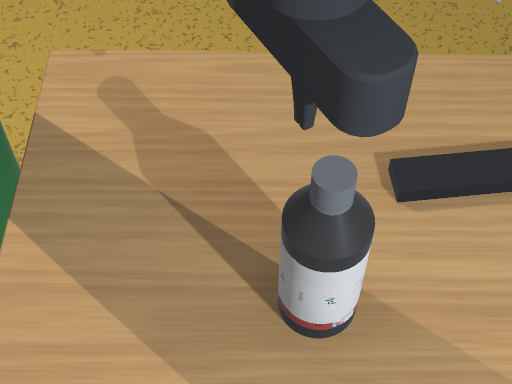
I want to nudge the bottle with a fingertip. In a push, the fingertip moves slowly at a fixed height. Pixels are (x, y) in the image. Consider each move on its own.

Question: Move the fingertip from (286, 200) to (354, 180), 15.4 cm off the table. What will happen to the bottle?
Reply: It starts to tip over.

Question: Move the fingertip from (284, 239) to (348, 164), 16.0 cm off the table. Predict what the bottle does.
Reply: It starts to tip over.
